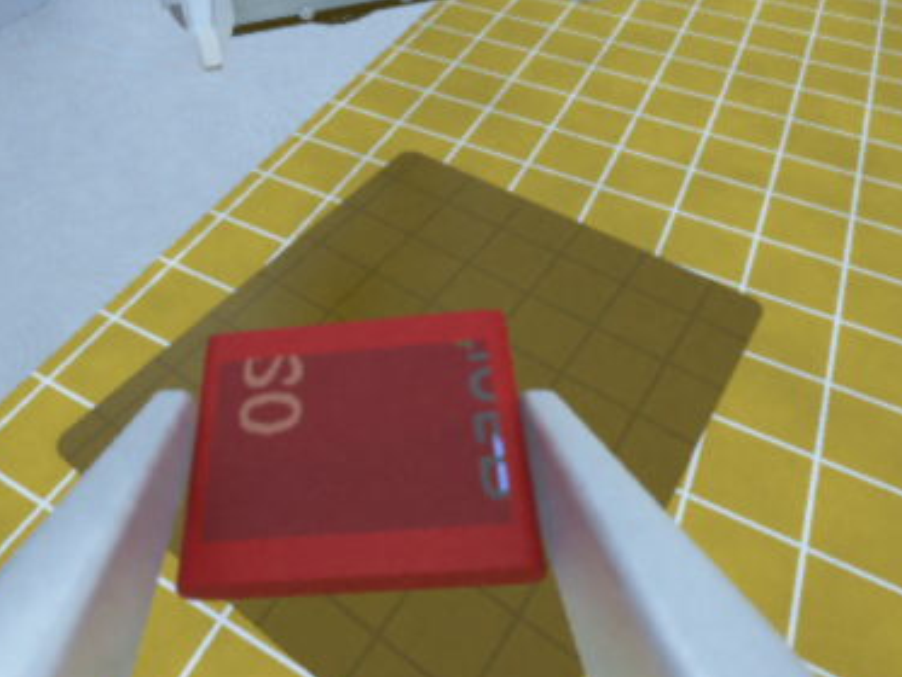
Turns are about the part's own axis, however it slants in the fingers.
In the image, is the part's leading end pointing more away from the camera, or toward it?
Away

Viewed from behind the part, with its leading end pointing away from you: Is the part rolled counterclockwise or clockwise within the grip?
Counterclockwise

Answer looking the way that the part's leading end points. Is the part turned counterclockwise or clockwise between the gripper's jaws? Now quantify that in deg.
Counterclockwise, 9°

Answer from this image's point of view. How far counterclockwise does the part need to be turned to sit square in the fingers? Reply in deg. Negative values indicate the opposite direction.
-9

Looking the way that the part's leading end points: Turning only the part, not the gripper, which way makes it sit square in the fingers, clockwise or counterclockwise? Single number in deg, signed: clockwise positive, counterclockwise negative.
+9
